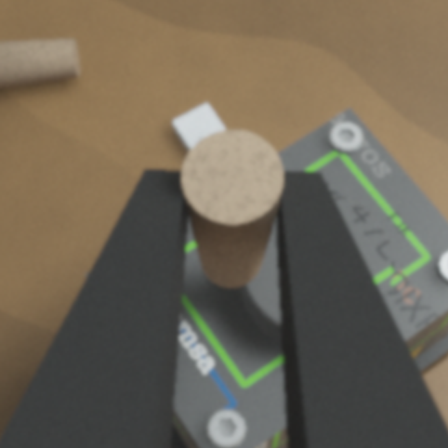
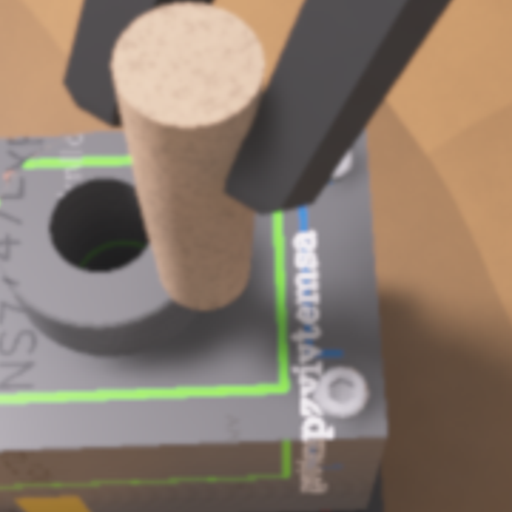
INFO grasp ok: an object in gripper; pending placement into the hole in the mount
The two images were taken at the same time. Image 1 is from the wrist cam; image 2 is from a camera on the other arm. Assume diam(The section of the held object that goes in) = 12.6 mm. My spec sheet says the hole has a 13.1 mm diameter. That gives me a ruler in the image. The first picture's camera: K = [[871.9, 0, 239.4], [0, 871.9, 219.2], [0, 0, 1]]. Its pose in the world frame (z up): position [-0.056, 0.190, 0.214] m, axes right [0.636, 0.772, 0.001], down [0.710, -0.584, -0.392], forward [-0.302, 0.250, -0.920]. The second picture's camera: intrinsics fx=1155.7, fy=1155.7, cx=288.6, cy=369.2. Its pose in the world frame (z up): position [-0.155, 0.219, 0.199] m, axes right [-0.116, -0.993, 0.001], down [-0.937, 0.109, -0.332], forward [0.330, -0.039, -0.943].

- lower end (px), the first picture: (231, 257)
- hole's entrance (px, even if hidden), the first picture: (317, 260)
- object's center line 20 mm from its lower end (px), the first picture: (232, 220)
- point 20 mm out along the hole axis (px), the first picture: (327, 215)
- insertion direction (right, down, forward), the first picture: [0.00, 0.39, 0.92]
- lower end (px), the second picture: (204, 269)
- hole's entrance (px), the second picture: (102, 224)
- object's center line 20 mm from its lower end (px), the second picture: (197, 176)
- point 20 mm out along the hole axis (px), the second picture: (73, 140)
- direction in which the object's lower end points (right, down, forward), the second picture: [-0.03, 0.40, 0.92]
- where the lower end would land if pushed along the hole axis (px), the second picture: (206, 280)
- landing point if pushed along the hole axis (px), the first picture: (231, 264)
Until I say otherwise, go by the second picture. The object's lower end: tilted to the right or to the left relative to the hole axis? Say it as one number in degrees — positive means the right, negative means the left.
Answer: -3
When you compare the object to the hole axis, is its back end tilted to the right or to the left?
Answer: right
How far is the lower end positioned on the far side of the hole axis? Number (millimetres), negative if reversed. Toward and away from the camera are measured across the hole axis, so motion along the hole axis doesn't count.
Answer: -11
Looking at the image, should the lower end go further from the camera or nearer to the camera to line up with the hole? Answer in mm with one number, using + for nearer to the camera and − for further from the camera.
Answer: -11
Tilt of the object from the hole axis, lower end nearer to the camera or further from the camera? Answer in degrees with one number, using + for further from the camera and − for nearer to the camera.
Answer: -3
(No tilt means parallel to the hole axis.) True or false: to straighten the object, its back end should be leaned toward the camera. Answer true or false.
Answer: true
